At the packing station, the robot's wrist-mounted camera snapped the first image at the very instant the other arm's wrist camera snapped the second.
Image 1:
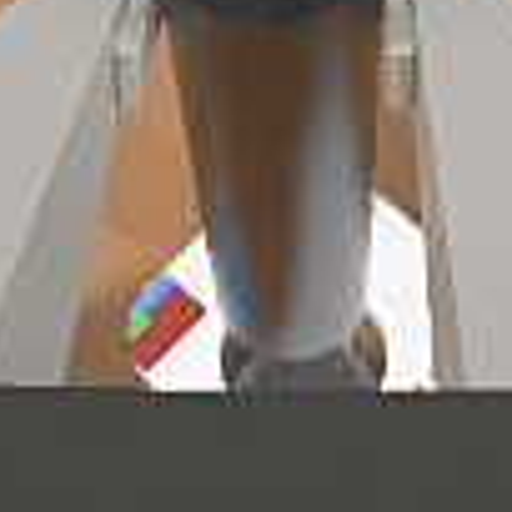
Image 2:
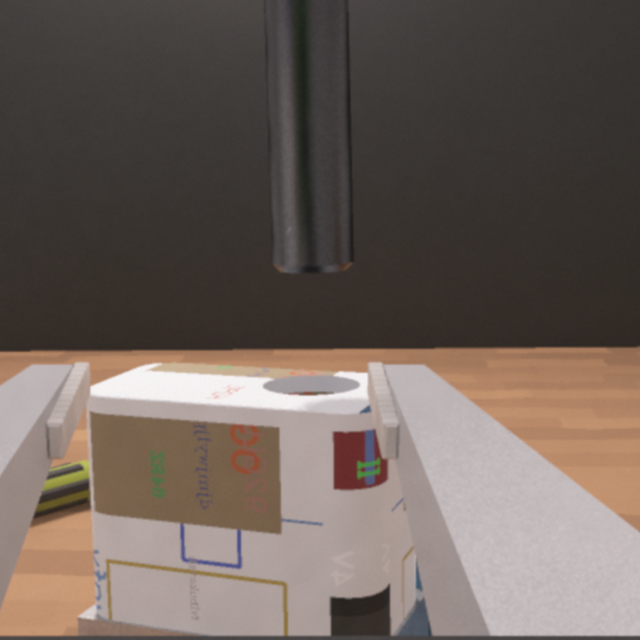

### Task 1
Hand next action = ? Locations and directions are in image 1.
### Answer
It's lined up and straight, so push it straight in.
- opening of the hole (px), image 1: [303, 355]
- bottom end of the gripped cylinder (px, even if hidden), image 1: [292, 290]
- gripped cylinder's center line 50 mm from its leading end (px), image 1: [283, 160]
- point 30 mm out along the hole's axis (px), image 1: [299, 293]
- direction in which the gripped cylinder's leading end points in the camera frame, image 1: [0.00, 0.49, 0.87]
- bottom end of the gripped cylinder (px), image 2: [313, 269]
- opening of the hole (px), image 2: [311, 384]
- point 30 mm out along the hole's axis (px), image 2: [309, 273]
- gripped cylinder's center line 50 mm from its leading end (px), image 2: [308, 76]
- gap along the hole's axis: 31.0 mm
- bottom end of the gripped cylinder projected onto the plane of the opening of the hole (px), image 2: [315, 384]
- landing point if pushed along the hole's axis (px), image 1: [296, 354]

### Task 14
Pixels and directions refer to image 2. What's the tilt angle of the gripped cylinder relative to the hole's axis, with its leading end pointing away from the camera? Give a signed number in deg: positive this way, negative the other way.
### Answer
-1
